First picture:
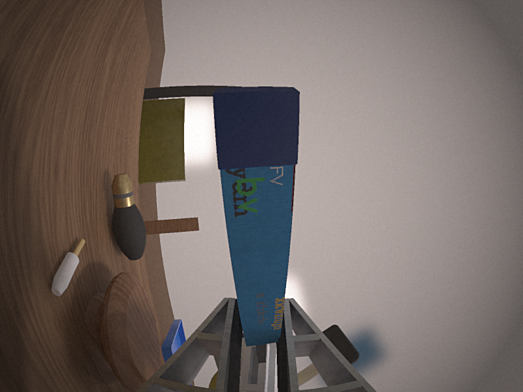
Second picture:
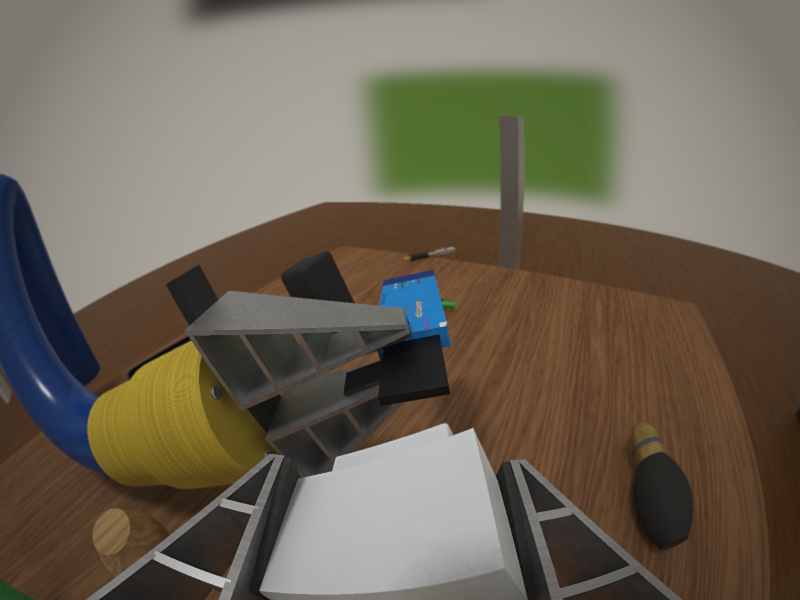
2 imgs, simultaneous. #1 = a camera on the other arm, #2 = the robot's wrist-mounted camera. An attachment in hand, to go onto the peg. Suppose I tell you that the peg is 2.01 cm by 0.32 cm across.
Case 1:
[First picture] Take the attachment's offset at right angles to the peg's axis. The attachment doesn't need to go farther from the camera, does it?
Yes, it does.
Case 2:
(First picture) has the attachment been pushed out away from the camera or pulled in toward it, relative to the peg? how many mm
pulled in toward the camera, 4.9 mm
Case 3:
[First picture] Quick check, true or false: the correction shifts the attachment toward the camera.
False
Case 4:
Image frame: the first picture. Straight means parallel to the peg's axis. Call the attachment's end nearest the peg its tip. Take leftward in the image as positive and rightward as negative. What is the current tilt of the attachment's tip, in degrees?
6.0°
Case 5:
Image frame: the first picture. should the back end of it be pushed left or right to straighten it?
left
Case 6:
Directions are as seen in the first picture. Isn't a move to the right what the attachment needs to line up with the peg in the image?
Yes
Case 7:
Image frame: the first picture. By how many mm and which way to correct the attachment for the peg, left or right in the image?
3.3 mm right
